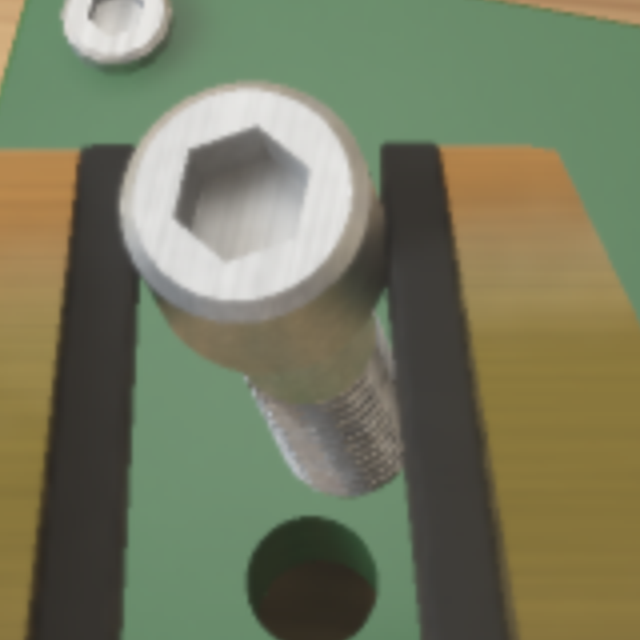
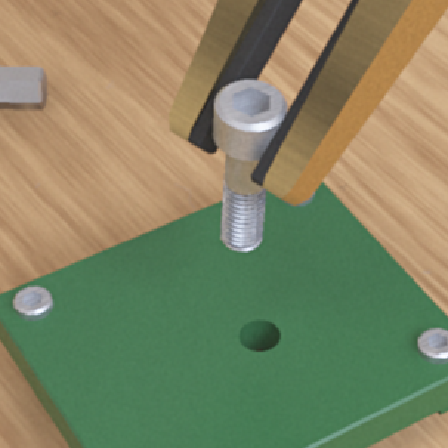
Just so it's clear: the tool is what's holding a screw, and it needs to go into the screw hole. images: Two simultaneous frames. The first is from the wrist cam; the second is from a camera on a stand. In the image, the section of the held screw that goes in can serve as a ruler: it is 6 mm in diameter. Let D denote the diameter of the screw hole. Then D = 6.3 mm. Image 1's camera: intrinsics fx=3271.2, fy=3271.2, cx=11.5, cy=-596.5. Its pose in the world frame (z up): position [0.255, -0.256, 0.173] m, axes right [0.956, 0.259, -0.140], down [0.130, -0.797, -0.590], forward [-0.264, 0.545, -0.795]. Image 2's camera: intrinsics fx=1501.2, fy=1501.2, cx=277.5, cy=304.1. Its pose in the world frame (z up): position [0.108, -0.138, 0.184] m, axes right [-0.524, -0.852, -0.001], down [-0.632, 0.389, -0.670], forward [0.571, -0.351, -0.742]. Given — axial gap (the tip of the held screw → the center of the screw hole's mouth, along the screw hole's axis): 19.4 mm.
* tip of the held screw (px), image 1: (349, 431)
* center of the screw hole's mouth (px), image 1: (311, 582)
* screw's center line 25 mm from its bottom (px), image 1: (247, 205)
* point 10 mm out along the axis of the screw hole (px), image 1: (297, 515)
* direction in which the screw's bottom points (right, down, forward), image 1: [0.23, 0.58, 0.78]
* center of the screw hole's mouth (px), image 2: (259, 335)
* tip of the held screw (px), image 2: (241, 236)
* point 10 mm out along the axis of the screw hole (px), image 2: (259, 290)
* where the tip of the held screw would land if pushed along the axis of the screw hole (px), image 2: (243, 327)
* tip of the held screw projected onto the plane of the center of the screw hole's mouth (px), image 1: (372, 569)

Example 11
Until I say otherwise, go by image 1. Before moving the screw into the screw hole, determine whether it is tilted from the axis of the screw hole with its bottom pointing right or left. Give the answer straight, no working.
right

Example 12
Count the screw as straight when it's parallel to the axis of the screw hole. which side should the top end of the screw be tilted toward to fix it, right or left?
right
